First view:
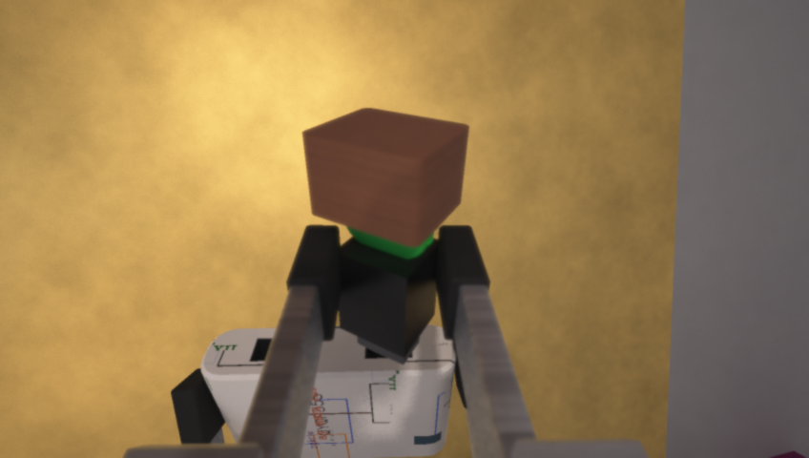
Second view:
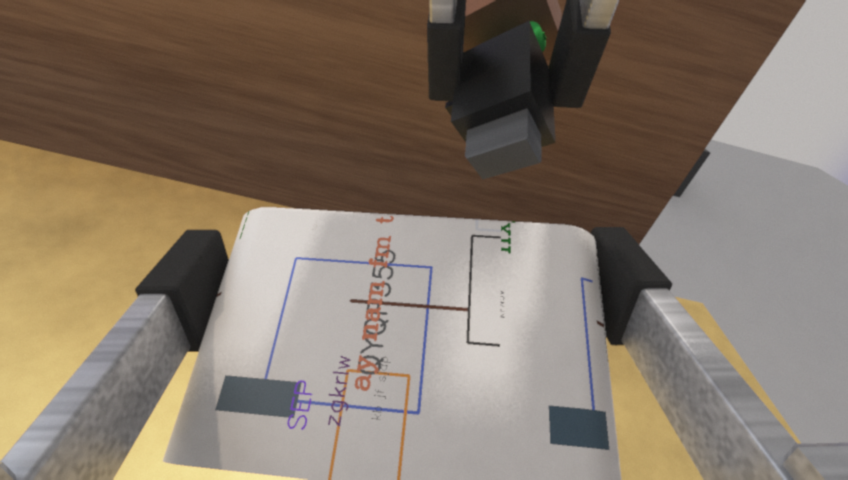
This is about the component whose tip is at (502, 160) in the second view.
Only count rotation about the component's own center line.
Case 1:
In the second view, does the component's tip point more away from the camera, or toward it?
Toward
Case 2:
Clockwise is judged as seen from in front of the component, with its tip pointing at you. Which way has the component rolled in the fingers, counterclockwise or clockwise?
Counterclockwise
